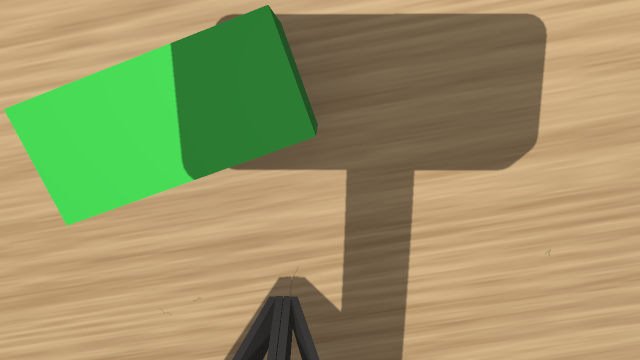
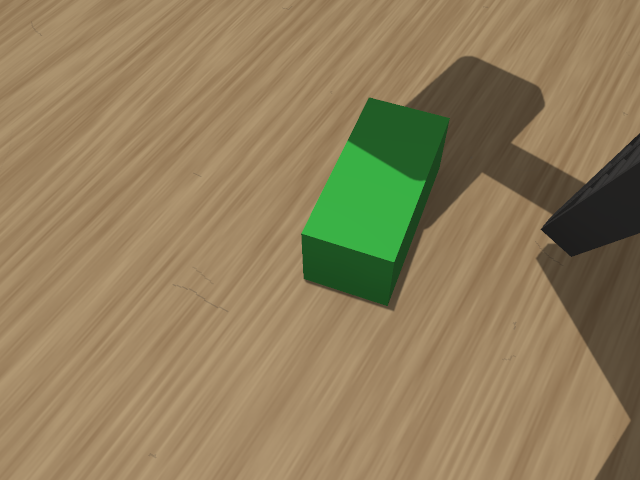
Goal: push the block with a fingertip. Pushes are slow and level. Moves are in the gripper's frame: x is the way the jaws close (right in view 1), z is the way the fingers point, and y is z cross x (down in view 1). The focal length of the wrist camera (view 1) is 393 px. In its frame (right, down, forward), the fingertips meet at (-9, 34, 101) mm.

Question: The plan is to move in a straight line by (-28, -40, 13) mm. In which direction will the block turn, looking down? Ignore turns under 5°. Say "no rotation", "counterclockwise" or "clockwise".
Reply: clockwise

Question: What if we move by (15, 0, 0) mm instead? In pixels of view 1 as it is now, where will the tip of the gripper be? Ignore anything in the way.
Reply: (344, 312)

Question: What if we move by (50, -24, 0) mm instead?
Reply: (502, 242)

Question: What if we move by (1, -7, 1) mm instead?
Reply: (288, 290)
